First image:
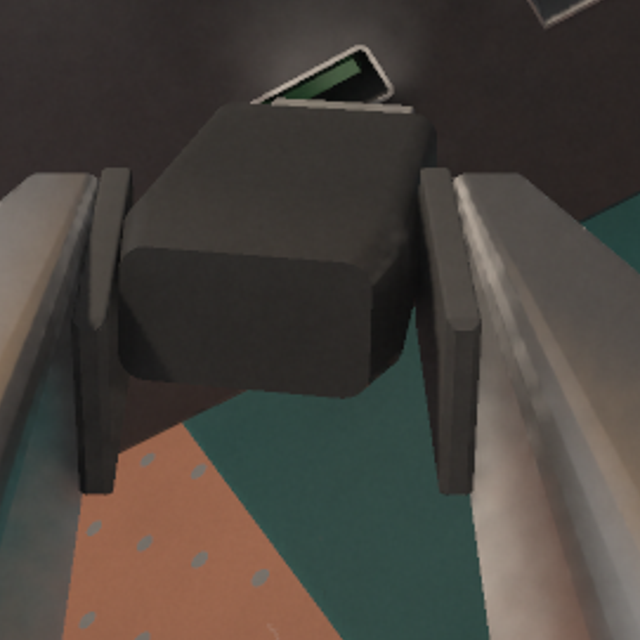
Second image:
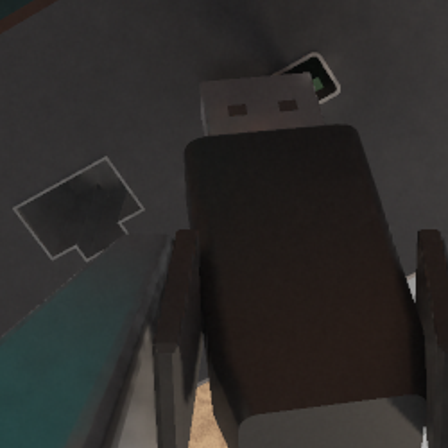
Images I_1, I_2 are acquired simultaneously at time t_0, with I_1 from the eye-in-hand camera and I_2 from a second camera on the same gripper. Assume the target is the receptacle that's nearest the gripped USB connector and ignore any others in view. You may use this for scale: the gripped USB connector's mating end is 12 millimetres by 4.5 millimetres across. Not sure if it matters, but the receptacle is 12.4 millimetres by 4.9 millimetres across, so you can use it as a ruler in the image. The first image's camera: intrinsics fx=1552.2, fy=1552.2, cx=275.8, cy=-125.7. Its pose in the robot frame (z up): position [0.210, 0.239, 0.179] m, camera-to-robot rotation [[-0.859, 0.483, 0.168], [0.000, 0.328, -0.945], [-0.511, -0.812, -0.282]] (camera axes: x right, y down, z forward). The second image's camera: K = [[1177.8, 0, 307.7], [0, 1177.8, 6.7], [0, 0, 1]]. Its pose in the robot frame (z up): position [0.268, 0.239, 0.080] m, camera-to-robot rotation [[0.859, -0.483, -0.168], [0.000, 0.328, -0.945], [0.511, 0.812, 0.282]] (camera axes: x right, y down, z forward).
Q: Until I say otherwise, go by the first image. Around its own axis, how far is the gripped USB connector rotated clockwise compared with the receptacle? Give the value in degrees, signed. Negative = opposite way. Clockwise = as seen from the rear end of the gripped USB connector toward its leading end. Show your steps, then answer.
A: Across its leading end, its midline runs from [274, 122] to [414, 131]
Matched to the receptacle, that would run from [283, 158] to [405, 95]
So it's rolled about 31° clockwise
So: +31
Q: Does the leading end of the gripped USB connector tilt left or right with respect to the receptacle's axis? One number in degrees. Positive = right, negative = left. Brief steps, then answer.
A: Leading end at [343, 127]
30 mm back along its center line: [285, 240]
If it were straight, that would be at [361, 343]
The difference has a component of 69.3 px left
At about 15.05 px/mm, that's 69.3 / 15.05 = 4.6 mm
Its rear end leans asin(4.6 / 30) = 9° that way, so its leading end points right
So: +9
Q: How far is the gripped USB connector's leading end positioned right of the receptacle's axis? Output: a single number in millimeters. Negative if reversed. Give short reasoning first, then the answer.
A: Leading end at [343, 127], receptacle at [313, 103]
Gap along the axis ≈ 1.6 mm
Pushed straight in, it lands at [342, 118]
Its miss has a component of 27.9 px right
Scale that way ≈ 11.65 px/mm
Offset = 27.9 / 11.65 = 2.4 mm
So: +2.4
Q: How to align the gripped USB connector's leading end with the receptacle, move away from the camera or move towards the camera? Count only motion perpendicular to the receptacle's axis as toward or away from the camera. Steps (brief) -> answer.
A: The first image: leading end at [343, 127], receptacle at [313, 103]
The second image: leading end at [255, 92], receptacle at [279, 98]
Let g be the gap along the axis, d the offset away from the first image's camera, and s the offset to the right in the first image
s ≈ 2.4 mm
In the first image it looks 2.2 mm out along the axis: 0.46 g + 0.89 d - 0.02 s = 2.2
In the second image it looks -0.6 mm out along the axis: 0.4 g - 0.91 d + 0.12 s = -0.6
Solving: g = 1.6 mm, d = 1.7 mm
So: towards
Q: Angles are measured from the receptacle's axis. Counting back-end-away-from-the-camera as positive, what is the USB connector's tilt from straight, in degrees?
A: -15 degrees
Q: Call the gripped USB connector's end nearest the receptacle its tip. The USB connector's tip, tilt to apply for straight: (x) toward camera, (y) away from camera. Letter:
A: x
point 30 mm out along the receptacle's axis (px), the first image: [324, 310]
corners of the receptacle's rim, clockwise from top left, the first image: [237, 114], [362, 47], [390, 92], [266, 157]
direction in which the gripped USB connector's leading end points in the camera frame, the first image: [0.17, -0.09, 0.98]
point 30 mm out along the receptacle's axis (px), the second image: [270, 238]
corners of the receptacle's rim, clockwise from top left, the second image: [219, 107], [316, 54], [338, 90], [242, 142]
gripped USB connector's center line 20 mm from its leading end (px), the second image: [283, 219]
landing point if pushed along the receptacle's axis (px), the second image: [256, 86]
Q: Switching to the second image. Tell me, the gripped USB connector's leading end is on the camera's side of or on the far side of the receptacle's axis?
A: camera's side
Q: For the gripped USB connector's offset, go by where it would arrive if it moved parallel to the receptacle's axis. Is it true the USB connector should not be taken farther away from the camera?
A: No
